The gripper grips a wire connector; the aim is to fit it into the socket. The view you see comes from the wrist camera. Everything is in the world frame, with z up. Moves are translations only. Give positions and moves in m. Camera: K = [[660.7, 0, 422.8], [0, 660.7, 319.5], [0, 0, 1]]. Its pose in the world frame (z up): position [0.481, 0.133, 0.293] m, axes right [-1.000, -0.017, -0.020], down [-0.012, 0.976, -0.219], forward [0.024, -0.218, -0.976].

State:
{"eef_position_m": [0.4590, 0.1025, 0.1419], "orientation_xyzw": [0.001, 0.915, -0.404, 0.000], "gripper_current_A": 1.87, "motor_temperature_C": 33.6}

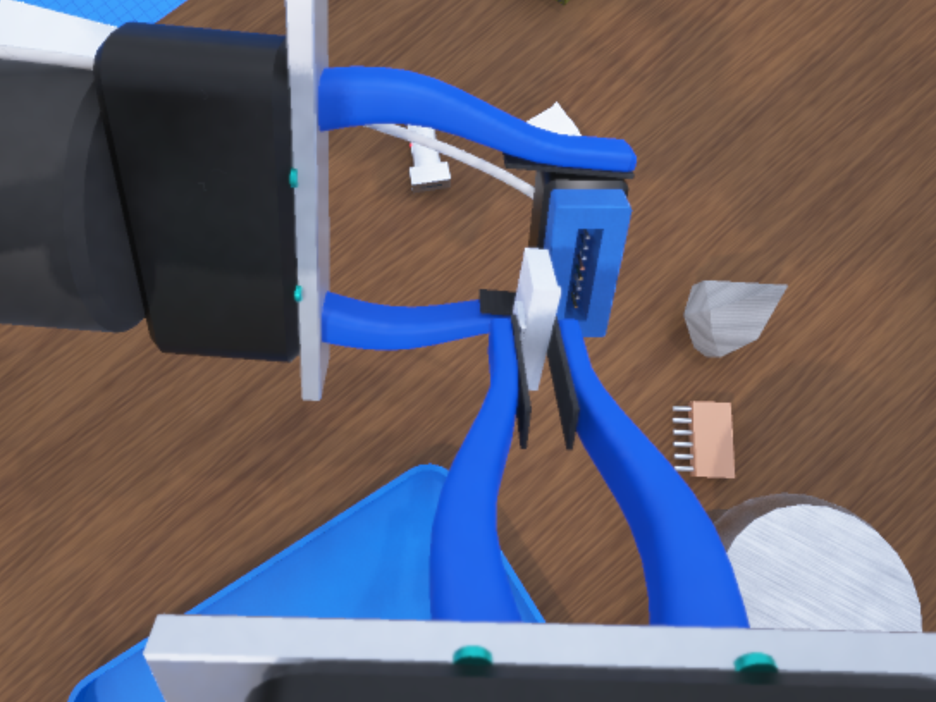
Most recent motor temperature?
33.6 C
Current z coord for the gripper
0.1419
